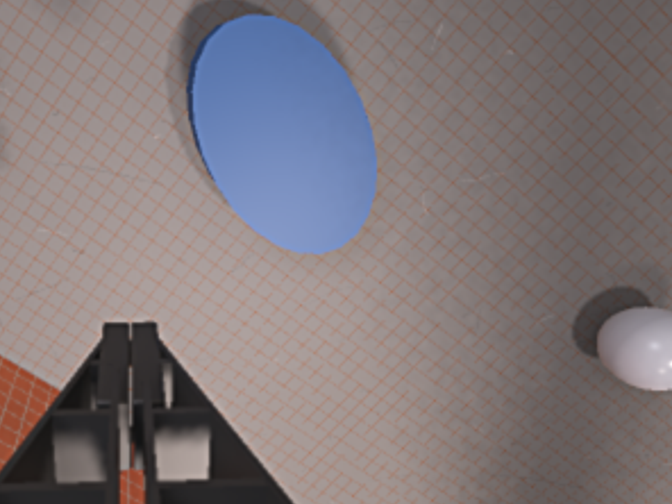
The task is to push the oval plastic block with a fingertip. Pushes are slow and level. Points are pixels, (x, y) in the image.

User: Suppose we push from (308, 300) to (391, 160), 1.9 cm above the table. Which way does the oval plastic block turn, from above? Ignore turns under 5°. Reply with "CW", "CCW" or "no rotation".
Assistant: CCW
